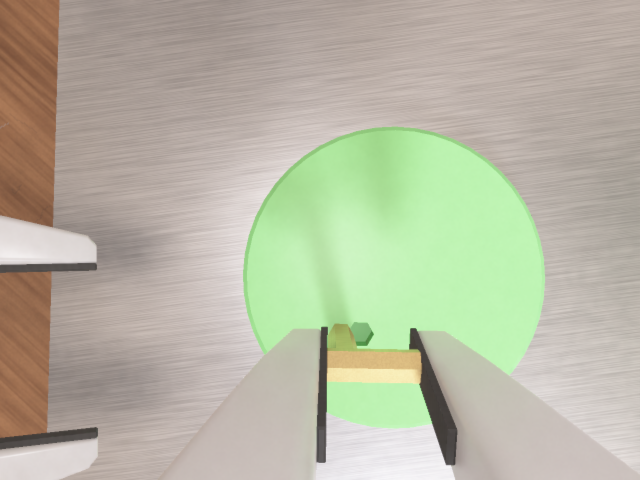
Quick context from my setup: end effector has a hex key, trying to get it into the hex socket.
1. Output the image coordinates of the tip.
(340, 334)

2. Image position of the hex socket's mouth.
(360, 334)

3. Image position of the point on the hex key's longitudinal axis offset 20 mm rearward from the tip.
(342, 347)

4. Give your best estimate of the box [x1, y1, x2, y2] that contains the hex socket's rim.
[347, 322, 373, 345]

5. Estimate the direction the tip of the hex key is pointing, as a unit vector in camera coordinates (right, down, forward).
[0.02, 0.02, 1.00]

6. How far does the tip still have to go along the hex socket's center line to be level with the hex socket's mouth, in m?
Can't tell exactly from nearly end-on: about 0.0000 to 0.0070 m. A side view would help.

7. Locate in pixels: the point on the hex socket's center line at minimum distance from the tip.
(360, 334)

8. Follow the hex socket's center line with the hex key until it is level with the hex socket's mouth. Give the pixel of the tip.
(340, 334)
